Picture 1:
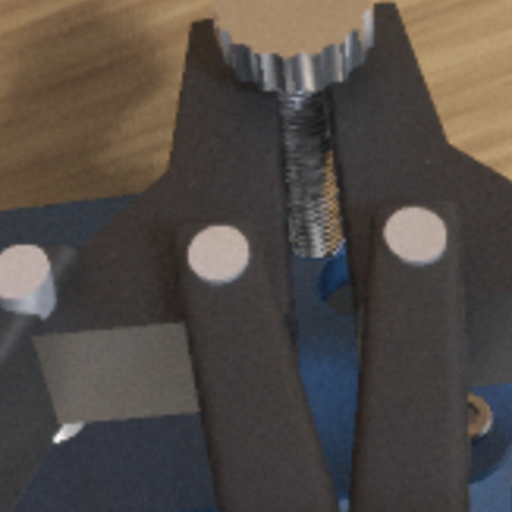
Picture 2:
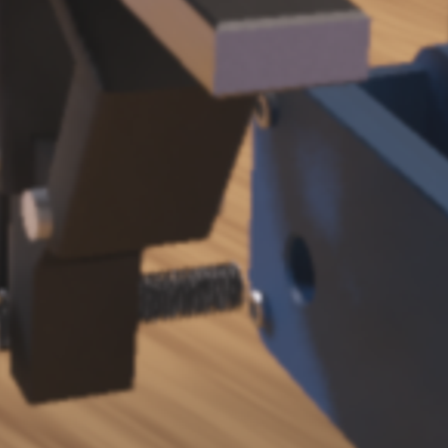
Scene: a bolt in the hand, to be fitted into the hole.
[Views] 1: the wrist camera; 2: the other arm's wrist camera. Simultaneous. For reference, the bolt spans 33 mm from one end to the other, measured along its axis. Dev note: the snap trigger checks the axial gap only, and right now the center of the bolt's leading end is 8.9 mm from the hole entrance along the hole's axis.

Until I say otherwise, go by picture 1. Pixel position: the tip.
[316, 236]
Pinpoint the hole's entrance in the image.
[352, 280]
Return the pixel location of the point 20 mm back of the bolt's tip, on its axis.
[302, 100]
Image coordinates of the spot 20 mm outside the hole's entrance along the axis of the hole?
[333, 152]
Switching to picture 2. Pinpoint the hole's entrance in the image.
[299, 269]
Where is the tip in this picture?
[236, 286]
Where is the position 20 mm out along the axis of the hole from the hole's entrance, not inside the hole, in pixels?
[132, 297]
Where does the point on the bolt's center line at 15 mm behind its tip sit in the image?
[106, 304]
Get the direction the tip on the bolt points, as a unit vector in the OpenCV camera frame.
[0.91, -0.11, 0.41]
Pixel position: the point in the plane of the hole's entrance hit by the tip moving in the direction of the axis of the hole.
[310, 273]
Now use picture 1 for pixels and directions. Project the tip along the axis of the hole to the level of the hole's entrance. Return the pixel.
[325, 290]
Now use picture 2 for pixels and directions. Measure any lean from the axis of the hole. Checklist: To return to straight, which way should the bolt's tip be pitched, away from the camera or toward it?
The tip should be pitched 1.6° away from the camera.
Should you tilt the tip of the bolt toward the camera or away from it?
away
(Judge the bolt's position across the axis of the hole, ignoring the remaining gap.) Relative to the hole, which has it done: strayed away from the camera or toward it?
toward
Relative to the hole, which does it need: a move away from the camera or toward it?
away
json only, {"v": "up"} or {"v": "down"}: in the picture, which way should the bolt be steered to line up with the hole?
{"v": "up"}
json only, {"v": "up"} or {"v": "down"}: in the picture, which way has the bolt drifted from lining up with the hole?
{"v": "down"}
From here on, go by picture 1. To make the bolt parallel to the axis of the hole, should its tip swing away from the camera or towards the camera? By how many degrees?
0.8° towards
